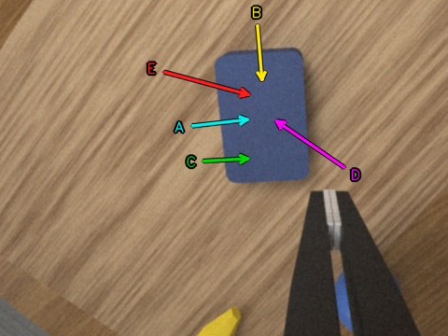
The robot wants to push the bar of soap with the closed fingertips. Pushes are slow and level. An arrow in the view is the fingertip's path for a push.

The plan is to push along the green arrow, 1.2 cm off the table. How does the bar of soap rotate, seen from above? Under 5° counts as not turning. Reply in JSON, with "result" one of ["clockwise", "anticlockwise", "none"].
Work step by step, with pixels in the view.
The push goes from (203, 161) to (247, 158).
In the view, it goes mostly right.
The center of mass is at (264, 114).
The push's line passes below the center of mass.
Pushing right, below the center of mass, turns it counterclockwise.
Answer: {"result": "anticlockwise"}
